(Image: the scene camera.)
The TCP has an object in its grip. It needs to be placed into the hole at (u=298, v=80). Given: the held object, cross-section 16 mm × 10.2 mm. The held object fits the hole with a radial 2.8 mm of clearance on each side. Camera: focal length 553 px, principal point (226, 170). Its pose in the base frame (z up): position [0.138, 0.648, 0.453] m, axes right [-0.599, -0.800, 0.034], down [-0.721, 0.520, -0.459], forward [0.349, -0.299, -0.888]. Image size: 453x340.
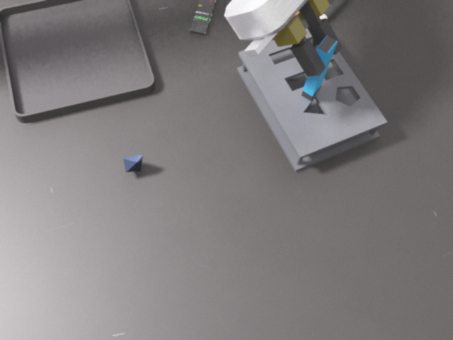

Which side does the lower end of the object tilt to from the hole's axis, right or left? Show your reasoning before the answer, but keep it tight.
Lower end at (310, 92)
50 mm back along its center line: (322, 59)
If it were straight, that would be at (320, 58)
The difference has a component of 2.0 px right
At about 1.2 px/mm, that's 2.0 / 1.2 = 1.7 mm
Its top leans asin(1.7 / 50) = 2° that way, so its lower end points left
Final answer: Left
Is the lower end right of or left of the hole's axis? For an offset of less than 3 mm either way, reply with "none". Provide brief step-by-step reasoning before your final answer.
Lower end at (310, 92), hole at (298, 80)
Gap along the axis ≈ 1.6 mm
Pushed straight in, it lands at (310, 93)
Its miss has a component of 14.5 px right
Scale that way ≈ 1.09 px/mm
Offset = 14.5 / 1.09 = 13.3 mm
Final answer: Right
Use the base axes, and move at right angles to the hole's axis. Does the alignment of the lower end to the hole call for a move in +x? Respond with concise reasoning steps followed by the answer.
Move right ≈ -13.4 mm, along [-0.80, -0.61, 0.00]
Move away from the camera ≈ 11.1 mm, along [0.61, -0.80, 0.00]
x: -13.4 × -0.8 + 11.1 × 0.61 = 17.5 mm
Final answer: Yes
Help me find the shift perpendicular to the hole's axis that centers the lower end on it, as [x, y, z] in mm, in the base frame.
[17.4, -0.8, 0.0]
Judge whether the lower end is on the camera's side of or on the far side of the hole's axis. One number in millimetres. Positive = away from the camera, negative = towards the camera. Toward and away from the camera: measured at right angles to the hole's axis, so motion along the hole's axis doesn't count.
-11.1
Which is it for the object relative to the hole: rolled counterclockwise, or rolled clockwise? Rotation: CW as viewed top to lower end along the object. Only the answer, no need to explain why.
Counterclockwise
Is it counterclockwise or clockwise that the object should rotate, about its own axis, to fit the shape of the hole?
Clockwise
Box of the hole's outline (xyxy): [284, 70, 312, 91]
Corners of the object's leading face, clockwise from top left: (310, 85), (318, 90), (310, 100), (302, 95)
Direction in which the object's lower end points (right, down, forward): [-0.06, 0.44, 0.90]
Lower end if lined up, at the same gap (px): (298, 79)
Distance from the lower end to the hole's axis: 17.4 mm
